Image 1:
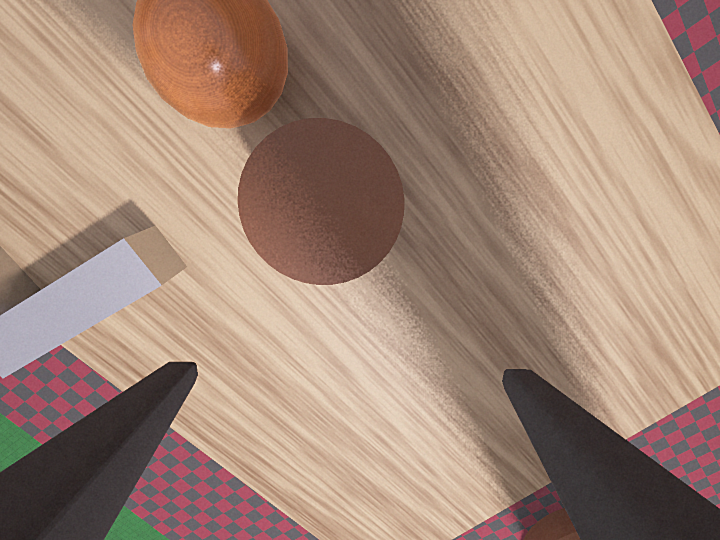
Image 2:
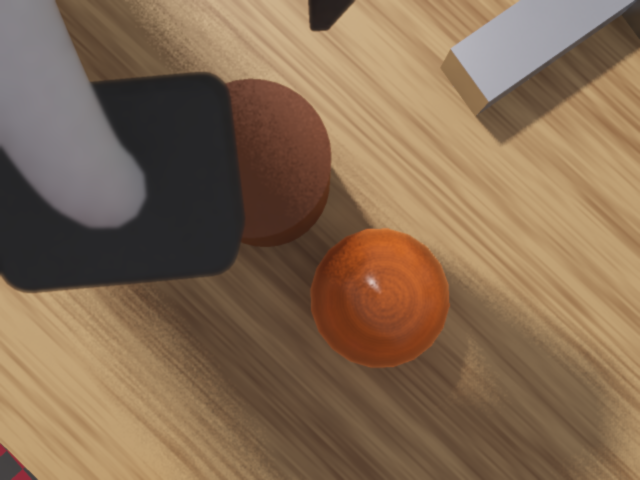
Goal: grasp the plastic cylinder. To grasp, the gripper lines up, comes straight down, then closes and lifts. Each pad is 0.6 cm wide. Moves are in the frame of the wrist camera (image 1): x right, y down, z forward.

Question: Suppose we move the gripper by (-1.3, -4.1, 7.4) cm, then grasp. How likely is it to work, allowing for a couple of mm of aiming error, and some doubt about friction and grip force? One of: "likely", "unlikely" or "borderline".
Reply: borderline

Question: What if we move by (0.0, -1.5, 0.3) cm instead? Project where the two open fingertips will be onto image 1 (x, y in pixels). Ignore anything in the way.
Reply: (202, 304) and (497, 311)

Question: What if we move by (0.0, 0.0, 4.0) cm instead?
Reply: (248, 338) and (458, 343)

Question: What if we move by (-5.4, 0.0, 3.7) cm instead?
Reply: (88, 340) and (305, 345)

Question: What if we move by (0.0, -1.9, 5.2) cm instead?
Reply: (258, 283) and (449, 288)

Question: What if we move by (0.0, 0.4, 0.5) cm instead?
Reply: (206, 379) and (495, 385)

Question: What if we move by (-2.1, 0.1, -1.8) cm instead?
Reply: (40, 404) and (429, 411)

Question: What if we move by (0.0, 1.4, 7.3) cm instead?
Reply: (271, 355) and (438, 359)

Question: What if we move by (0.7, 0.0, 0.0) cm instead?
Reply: (228, 369) and (533, 376)
